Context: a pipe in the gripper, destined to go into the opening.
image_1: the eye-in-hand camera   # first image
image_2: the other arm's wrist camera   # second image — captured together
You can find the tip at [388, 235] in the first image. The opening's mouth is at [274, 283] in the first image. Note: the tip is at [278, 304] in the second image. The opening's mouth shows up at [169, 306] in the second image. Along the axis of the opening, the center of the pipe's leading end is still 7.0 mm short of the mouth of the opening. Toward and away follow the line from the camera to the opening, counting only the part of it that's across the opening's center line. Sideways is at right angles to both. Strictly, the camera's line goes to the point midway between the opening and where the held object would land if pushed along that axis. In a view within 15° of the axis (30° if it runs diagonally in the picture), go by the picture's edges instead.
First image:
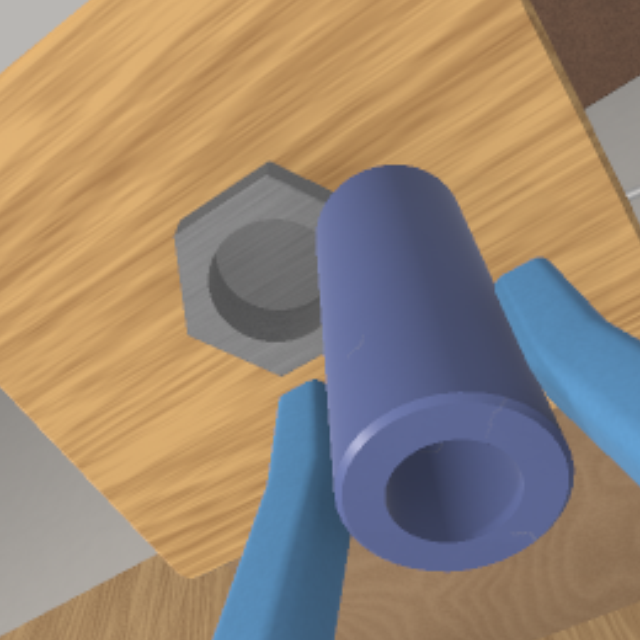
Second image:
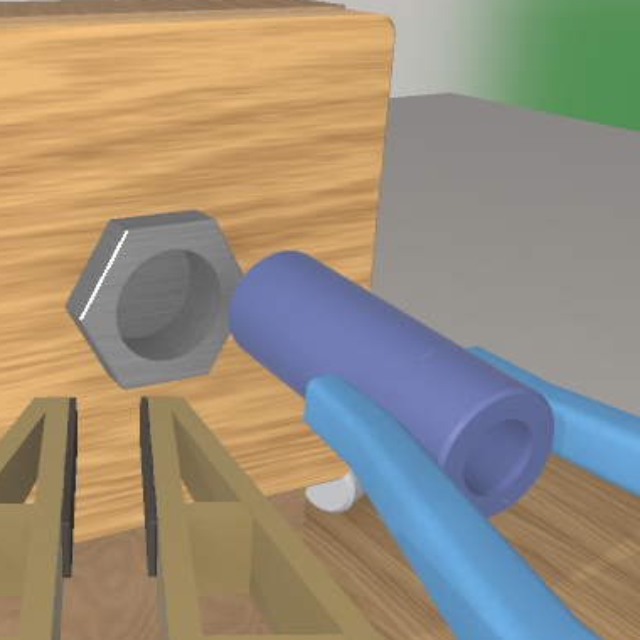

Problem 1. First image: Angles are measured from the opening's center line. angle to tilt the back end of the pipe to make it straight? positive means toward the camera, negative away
+2.8°
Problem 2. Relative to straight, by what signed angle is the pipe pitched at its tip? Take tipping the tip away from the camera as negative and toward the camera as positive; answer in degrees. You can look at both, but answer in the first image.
+2.8°
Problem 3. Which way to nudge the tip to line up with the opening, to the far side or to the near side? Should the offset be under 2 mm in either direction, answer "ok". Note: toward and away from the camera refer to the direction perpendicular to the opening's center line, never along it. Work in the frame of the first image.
Far side
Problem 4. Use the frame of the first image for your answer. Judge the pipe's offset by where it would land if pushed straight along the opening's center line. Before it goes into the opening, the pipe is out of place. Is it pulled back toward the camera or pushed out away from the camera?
Pulled back
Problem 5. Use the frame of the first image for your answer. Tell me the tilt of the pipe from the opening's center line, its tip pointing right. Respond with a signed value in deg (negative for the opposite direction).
-1.6
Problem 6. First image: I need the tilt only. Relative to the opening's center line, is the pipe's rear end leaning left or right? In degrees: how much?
1.6° right
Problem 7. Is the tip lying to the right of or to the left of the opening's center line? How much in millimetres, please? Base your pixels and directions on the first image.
22.8 mm right
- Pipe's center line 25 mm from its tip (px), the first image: [404, 297]
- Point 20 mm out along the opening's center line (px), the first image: [270, 327]
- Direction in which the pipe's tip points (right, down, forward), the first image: [0.05, -0.55, 0.83]
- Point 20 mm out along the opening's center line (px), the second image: [211, 336]
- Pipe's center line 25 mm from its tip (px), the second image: [340, 348]
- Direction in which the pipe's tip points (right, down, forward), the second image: [-0.41, -0.36, 0.84]
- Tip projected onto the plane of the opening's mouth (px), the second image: [263, 295]
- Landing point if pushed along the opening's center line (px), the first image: [386, 222]
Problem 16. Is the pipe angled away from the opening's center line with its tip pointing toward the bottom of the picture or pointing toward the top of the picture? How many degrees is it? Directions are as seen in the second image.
2.6° up
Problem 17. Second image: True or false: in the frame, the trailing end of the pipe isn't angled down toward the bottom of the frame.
False
